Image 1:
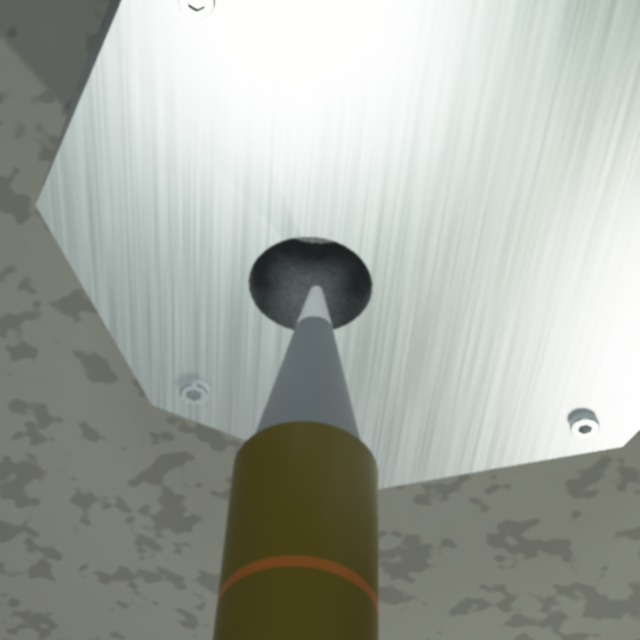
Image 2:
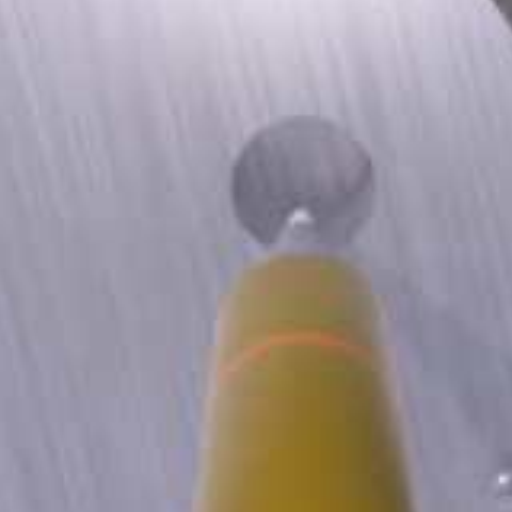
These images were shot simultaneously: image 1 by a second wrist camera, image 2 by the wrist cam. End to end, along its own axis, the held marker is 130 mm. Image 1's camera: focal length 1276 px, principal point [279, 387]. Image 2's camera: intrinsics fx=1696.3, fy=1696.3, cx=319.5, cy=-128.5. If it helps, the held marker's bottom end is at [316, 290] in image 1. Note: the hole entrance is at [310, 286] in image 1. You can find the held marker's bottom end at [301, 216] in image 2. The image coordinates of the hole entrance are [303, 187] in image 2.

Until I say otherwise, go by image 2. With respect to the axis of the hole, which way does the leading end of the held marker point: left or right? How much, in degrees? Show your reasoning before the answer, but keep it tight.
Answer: Leading end at [301, 216]
50 mm back along its center line: [303, 403]
If it were straight, that would be at [304, 377]
The difference has a component of 1.3 px left
At about 11.3 px/mm, that's 1.3 / 11.3 = 0.1 mm
Its back end leans asin(0.1 / 50) = 0° that way
Final answer: 0°
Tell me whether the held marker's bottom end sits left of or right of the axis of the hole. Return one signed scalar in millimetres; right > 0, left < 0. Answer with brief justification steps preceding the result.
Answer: Leading end at [301, 216], hole at [303, 187]
Gap along the axis ≈ 3.7 mm
Pushed straight in, it lands at [301, 207]
Its miss has a component of 3.2 px left
Scale that way ≈ 8.34 px/mm
Offset = 3.2 / 8.34 = 0.4 mm
Final answer: -0.4
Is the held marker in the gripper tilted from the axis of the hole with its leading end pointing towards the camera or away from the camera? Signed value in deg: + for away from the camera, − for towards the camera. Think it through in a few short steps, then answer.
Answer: If it were straight, the held marker would be seen about 16° from end-on
It's seen about 19° from end-on
Its back end leans 19 - 16 = 3° away from the camera, so its leading end points towards the camera
Final answer: -3
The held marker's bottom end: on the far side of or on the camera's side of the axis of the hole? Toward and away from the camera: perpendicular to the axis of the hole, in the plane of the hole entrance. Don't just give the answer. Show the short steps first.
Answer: Image 2: leading end at [301, 216], hole at [303, 187]
Image 1: leading end at [316, 290], hole at [310, 286]
Let g be the gap along the axis, d the offset away from image 2's camera, and s the offset to the right in image 2
s ≈ -0.4 mm
In image 2 it looks 3.3 mm out along the axis: 0.26 g + 0.96 d = 3.3
In image 1 it looks 0.6 mm out along the axis: 0.64 g - 0.75 d - 0.16 s = 0.6
Solving: g = 3.7 mm, d = 2.4 mm
Final answer: Far side
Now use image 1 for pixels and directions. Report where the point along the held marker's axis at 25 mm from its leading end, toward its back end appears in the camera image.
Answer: [309, 414]
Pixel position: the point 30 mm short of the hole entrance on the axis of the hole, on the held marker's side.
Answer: [297, 441]
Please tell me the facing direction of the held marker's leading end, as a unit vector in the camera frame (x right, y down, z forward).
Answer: [0.06, -0.66, 0.75]
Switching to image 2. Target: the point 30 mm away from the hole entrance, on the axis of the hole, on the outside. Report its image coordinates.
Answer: [305, 266]
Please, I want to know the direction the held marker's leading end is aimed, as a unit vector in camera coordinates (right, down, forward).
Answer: [-0.02, -0.13, 0.99]
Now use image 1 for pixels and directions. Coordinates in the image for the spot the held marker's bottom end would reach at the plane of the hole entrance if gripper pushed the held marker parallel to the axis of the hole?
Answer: [317, 273]
